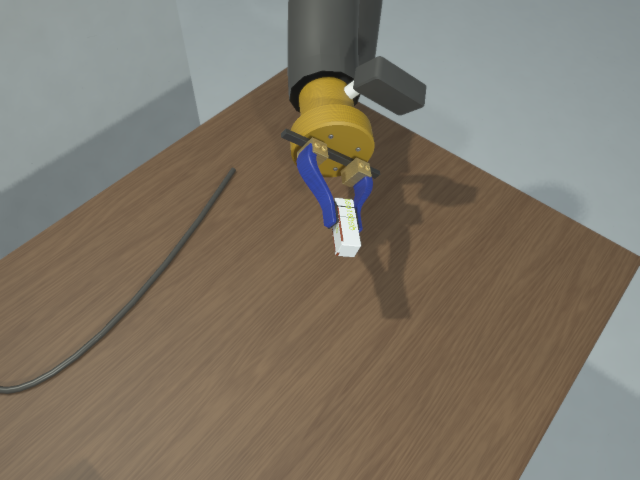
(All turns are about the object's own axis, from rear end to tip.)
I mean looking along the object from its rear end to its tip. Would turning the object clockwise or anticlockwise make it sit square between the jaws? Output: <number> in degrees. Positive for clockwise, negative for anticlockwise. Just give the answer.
-21

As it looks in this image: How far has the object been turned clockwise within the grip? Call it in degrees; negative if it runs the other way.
-21
